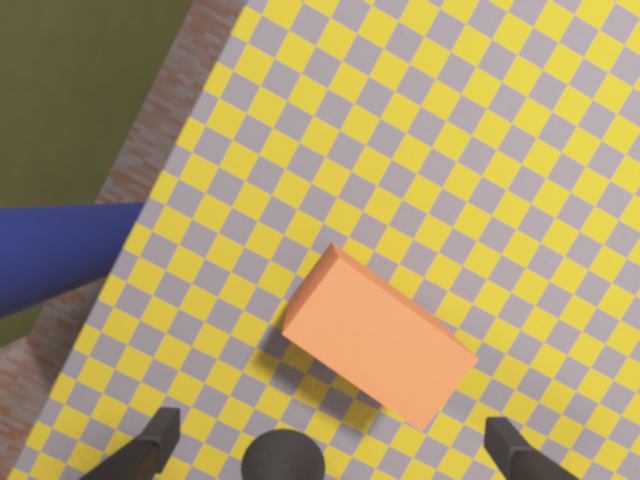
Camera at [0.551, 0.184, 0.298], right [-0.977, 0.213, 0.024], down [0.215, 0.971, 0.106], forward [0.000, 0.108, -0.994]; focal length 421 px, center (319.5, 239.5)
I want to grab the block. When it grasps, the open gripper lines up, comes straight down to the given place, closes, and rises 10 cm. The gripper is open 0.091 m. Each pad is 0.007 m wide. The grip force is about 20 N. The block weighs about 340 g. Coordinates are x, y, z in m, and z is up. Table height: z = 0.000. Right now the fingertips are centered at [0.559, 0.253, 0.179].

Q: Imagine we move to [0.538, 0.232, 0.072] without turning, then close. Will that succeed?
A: No

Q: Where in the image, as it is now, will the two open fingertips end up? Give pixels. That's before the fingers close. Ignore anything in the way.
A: [268, 273] and [434, 279]

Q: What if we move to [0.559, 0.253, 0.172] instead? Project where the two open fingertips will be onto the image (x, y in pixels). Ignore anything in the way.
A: [187, 411] and [474, 419]

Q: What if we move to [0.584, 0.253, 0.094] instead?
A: [183, 342] and [365, 348]

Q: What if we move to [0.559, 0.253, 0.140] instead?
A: [211, 369] and [443, 376]

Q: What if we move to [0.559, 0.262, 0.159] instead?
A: [204, 416] and [465, 423]

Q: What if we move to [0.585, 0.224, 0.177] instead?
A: [70, 349] and [380, 359]

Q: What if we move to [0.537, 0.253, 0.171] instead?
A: [256, 396] and [542, 404]

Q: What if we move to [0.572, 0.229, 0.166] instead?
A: [133, 341] and [415, 351]
